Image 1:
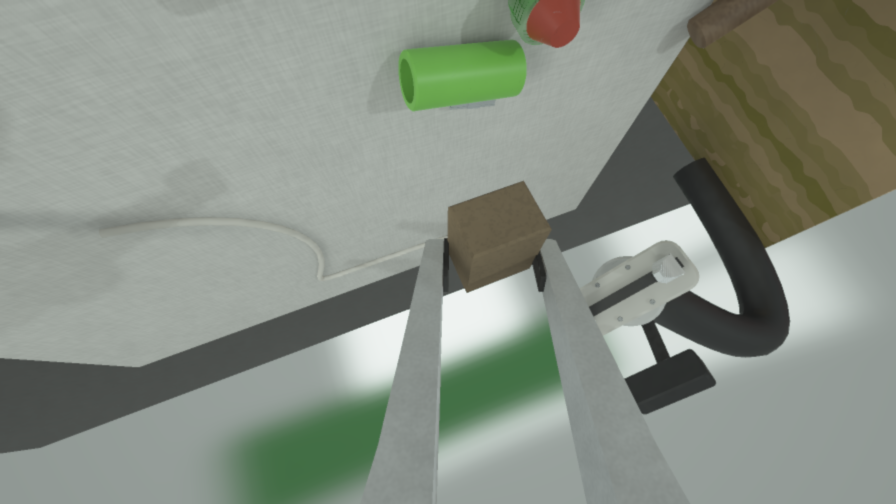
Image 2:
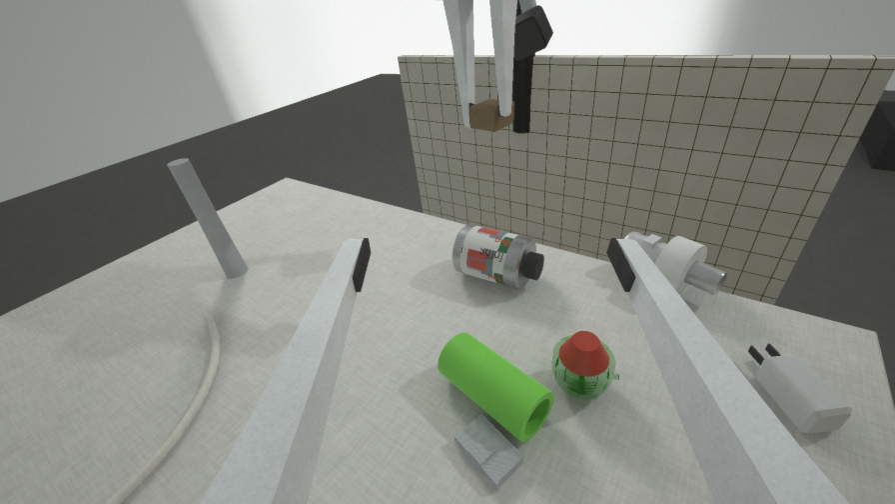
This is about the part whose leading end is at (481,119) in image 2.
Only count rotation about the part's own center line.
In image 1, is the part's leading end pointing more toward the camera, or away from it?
Away
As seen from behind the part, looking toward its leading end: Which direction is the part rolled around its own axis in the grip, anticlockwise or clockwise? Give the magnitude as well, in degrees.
Anticlockwise, 23 degrees
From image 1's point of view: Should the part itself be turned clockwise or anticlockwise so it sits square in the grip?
Clockwise
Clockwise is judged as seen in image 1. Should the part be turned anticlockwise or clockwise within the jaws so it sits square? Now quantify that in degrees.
Clockwise, 23 degrees
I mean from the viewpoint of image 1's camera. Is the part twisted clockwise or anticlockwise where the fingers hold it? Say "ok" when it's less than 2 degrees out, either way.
Anticlockwise
